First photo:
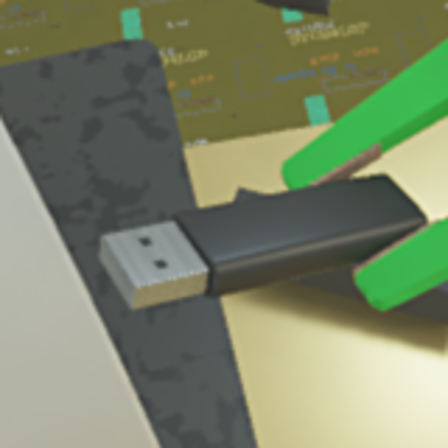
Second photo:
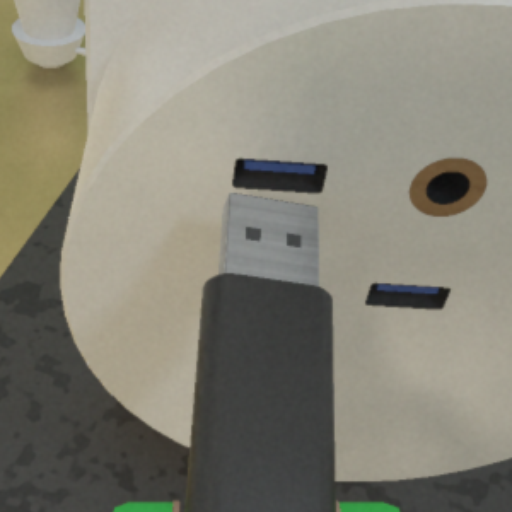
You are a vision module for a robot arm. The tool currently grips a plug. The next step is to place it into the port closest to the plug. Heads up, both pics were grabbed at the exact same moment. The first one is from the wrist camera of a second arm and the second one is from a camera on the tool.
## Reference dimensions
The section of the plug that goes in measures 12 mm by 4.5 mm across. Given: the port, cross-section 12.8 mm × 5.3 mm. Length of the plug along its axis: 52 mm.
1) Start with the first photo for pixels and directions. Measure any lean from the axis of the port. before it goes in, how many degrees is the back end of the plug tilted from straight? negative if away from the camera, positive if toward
-15°
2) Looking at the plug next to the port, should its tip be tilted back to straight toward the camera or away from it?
Its tip should be tilted back away from the camera.
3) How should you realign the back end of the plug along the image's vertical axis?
Tilt it up
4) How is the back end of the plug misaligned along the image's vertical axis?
Tilted down
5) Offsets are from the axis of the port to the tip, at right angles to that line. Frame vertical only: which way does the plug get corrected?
Toward the top
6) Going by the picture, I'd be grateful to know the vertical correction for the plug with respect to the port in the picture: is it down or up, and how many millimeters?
Up, 2 mm
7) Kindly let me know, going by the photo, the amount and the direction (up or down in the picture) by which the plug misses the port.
Down, 2 mm
